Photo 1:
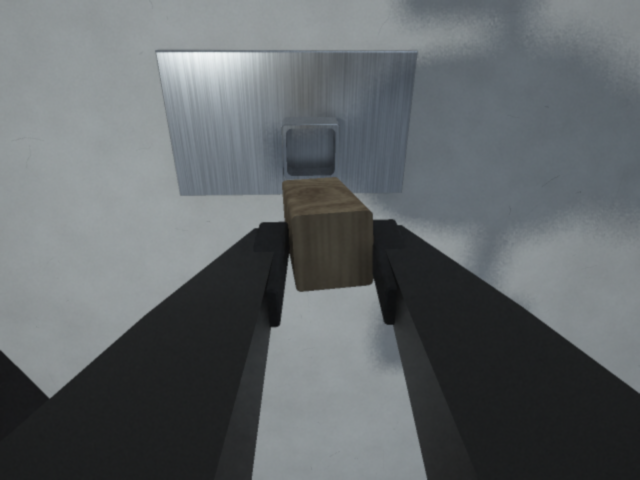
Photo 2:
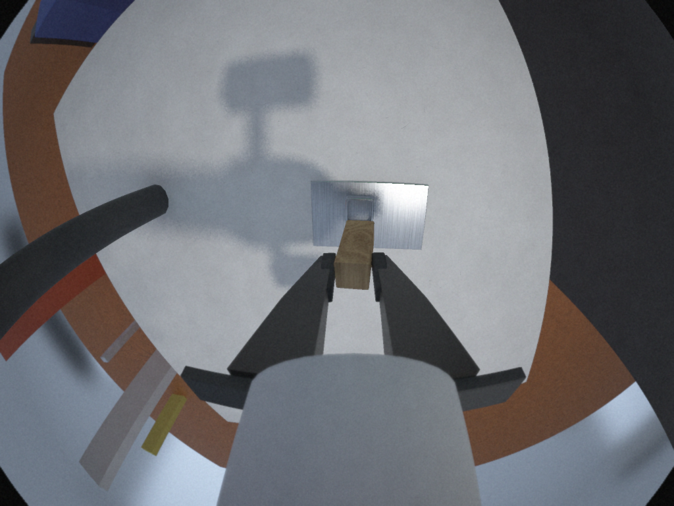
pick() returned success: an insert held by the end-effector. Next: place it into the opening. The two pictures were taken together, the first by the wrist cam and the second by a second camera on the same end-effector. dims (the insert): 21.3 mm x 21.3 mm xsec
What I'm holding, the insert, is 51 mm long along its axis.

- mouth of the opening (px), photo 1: (310, 152)
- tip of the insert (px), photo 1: (311, 206)
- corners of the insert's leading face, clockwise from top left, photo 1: (281, 180), (339, 176), (340, 231), (285, 236)
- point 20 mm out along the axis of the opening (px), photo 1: (312, 167)
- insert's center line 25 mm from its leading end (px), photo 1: (320, 225)
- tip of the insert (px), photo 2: (360, 232)
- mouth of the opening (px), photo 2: (359, 212)
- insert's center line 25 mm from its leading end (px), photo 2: (356, 251)
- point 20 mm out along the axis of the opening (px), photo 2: (359, 218)
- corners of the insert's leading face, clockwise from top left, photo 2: (346, 220), (374, 221), (373, 244), (347, 243)
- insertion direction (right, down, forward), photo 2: [0.10, -0.42, 0.90]
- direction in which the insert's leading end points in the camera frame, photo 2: [0.18, -0.60, 0.78]
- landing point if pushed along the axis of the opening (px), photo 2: (361, 211)
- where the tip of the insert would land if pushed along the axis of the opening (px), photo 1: (308, 154)
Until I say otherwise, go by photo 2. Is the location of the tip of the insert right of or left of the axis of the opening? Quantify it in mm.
1.4 mm right
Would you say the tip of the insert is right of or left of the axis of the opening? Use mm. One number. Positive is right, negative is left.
+1.4
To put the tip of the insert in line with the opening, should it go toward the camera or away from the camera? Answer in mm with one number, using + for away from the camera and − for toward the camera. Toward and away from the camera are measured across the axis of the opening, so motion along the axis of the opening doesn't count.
+0.7
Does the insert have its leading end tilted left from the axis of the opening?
no
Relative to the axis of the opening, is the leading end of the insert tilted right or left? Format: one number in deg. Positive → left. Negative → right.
-5
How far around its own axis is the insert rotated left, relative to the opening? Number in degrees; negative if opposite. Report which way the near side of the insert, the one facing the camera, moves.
+2
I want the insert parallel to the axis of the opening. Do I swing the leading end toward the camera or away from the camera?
away
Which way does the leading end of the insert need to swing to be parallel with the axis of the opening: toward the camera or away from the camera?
away
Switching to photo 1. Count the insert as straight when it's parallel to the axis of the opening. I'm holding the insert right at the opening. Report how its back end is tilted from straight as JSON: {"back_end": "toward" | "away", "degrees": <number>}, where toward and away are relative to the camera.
{"back_end": "toward", "degrees": 12}
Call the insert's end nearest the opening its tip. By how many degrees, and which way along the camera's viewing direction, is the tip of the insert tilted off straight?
12° away from the camera
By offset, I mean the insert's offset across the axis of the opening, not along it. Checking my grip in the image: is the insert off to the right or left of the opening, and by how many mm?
Left, 1.5 mm
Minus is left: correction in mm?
1.5 mm
